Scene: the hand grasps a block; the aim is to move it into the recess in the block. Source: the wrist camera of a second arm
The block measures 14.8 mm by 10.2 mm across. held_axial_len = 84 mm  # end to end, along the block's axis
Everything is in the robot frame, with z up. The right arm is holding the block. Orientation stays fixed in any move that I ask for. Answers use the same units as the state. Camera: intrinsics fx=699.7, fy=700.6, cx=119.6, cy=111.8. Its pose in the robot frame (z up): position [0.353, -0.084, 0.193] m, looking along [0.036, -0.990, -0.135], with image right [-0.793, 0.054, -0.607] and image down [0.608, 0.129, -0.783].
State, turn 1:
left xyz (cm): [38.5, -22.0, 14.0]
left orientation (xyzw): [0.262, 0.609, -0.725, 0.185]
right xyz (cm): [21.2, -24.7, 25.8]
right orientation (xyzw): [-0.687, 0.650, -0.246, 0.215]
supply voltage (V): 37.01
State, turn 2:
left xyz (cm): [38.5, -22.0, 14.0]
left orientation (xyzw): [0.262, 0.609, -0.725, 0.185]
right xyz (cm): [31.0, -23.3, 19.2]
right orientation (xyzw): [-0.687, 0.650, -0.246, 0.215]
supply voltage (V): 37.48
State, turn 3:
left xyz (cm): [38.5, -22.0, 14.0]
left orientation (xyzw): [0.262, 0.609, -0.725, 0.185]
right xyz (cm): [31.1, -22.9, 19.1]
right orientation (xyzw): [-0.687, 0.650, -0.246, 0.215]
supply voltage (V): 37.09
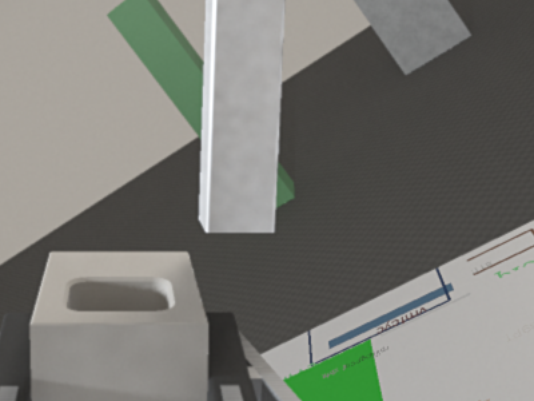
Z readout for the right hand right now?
19.1 cm
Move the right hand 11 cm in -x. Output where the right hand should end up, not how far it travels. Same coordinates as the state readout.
[20.1, -22.9, 19.1]
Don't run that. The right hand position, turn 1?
[21.2, -24.7, 25.8]
